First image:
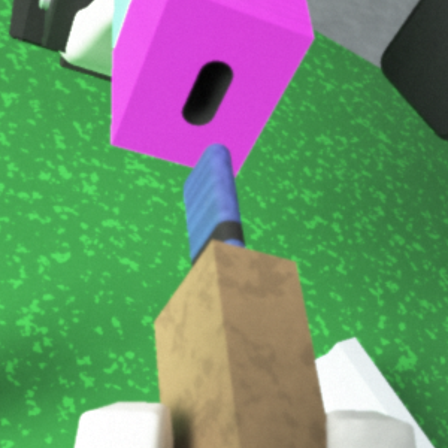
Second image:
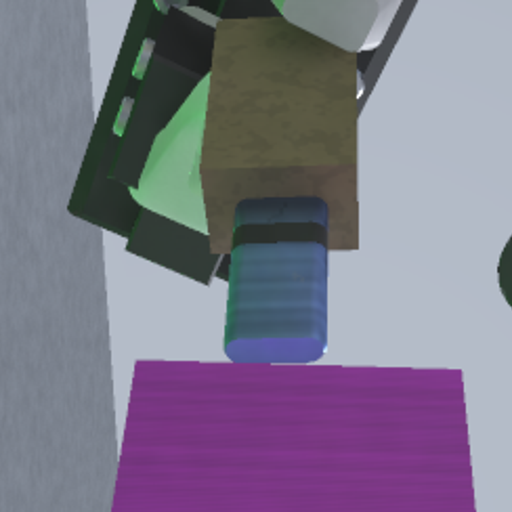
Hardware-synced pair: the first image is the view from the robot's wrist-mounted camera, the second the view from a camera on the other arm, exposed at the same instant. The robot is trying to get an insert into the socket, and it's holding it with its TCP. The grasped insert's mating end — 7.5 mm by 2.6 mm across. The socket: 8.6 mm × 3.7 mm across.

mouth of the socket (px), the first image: (207, 94)
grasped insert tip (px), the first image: (206, 169)
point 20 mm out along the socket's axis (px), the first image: (219, 235)
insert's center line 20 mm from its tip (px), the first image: (227, 331)
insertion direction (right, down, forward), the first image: [-0.08, -0.84, 0.54]
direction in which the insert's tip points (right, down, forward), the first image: [-0.12, -0.85, 0.52]
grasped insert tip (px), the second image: (274, 350)
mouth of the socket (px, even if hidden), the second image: (295, 449)
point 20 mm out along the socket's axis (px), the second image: (301, 260)
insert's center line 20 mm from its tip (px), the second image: (283, 178)
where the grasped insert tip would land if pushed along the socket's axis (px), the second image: (269, 448)
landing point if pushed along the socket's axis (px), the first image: (201, 107)

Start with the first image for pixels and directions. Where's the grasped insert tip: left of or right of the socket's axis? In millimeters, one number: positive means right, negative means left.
-1

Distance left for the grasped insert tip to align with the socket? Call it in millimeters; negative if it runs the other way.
-1

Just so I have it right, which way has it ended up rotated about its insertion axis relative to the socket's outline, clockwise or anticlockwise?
Clockwise

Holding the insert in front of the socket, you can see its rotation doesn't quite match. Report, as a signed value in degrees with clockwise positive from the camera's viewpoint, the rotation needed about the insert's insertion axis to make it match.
-4 degrees

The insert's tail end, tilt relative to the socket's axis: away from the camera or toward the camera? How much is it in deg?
away, 1 degree

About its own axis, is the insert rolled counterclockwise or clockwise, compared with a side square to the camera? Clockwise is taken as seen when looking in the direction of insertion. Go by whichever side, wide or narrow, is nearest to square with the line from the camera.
clockwise

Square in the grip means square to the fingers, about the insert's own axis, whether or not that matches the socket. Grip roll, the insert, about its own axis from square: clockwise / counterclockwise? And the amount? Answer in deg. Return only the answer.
clockwise, 28 degrees

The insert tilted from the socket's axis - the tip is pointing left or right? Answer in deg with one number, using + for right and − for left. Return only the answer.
-2

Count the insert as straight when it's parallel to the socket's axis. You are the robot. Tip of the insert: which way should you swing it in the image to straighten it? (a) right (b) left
a

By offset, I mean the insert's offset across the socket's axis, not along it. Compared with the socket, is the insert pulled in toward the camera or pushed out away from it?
Pushed out

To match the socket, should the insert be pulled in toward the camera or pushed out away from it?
Pulled in
